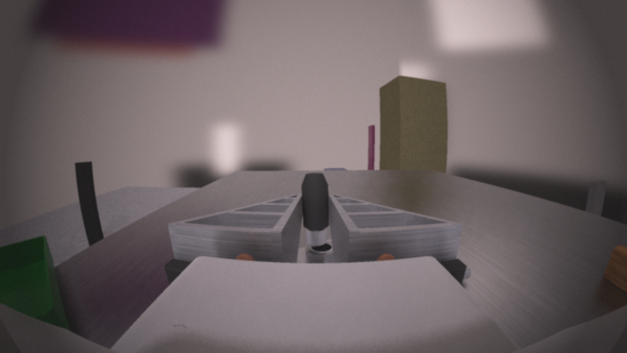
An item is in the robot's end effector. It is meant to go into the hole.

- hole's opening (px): [321, 247]
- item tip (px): [316, 244]
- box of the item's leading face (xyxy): [309, 241, 323, 247]
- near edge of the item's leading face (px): [316, 247]
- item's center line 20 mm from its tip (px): [315, 216]
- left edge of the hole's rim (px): [311, 247]
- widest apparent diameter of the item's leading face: 14 px
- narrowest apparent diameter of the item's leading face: 6 px
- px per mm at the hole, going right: 1.5
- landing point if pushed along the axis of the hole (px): [316, 246]
